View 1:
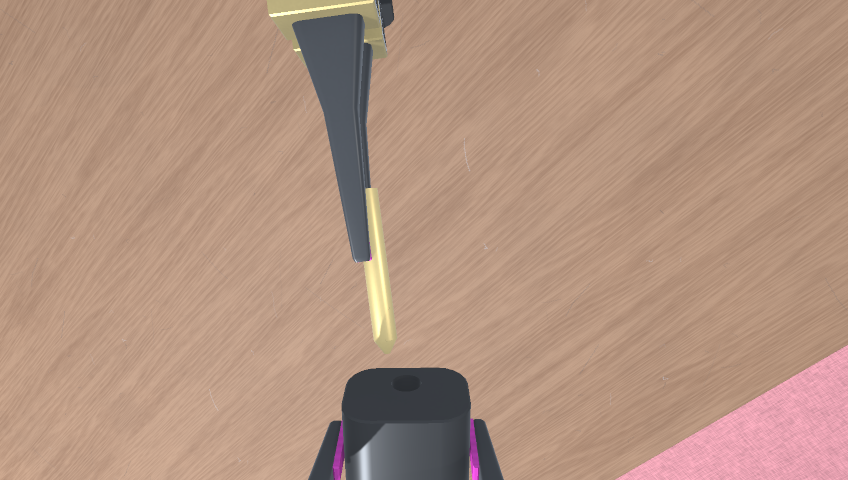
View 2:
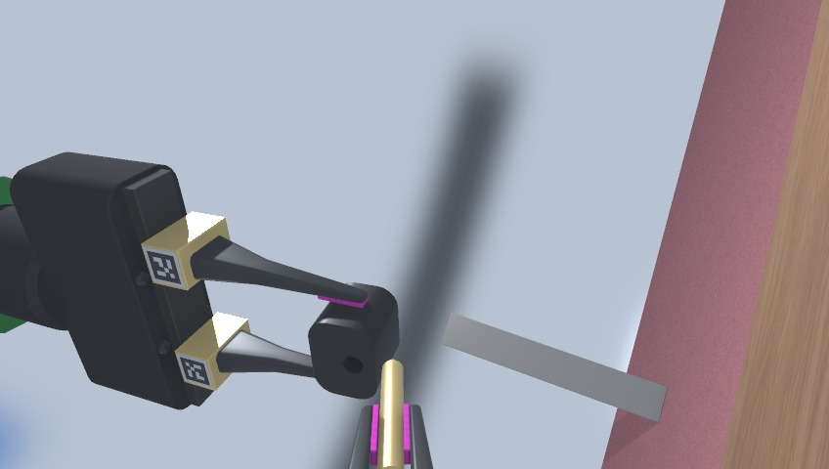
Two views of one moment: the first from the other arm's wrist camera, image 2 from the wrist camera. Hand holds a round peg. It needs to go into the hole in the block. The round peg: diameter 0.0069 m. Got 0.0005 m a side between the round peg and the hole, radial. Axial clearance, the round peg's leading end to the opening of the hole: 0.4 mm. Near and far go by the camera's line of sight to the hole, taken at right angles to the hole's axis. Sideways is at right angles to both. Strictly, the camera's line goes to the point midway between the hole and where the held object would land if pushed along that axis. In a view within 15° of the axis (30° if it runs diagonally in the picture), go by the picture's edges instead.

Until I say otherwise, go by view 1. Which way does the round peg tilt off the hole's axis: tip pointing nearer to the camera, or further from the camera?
nearer

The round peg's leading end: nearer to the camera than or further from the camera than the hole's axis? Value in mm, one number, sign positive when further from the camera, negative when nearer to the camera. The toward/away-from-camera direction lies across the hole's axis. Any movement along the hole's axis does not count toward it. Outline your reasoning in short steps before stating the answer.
View 1: tip at (387, 353), hole at (406, 383)
View 2: tip at (392, 361), hole at (353, 365)
Let g be the gap along the axis, d the offset away from view 1's camera, and s the offset to the right in view 1
s ≈ -5.0 mm
In view 1 it looks 8.5 mm out along the axis: 0.84 g + 0.54 d + 0.01 s = 8.5
In view 2 it looks 10.7 mm across the axis (right is positive): 0.87 d + 0.49 s = 10.7
Solving: g = 0.5 mm, d = 15.1 mm
So: +15.1

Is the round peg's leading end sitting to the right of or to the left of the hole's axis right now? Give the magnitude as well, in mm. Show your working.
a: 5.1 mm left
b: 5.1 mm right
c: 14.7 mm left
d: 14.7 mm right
Tip at (387, 353), hole at (406, 383)
Gap along the axis ≈ 0.4 mm
Pushed straight in, it lands at (387, 354)
Its miss has a component of 18.2 px to the left
Scale that way ≈ 3.6 px/mm
Offset = 18.2 / 3.6 = 5.1 mm
So: a

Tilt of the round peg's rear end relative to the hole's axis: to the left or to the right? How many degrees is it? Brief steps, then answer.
Tip at (387, 353)
30 mm back along its center line: (373, 251)
If it were straight, that would be at (384, 256)
The difference has a component of 11.5 px to the left
At about 3.55 px/mm, that's 11.5 / 3.55 = 3.2 mm
Its rear end leans asin(3.2 / 30) = 6° that way, so its tip points to the right
So: 6° left
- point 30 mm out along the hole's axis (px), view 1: (404, 278)
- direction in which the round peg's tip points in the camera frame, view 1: [0.13, 0.99, -0.01]
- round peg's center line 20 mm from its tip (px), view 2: (392, 401)
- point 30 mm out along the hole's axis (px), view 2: (313, 433)
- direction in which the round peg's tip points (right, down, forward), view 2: [-0.03, -0.37, 0.93]
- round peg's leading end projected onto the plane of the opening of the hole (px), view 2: (393, 360)
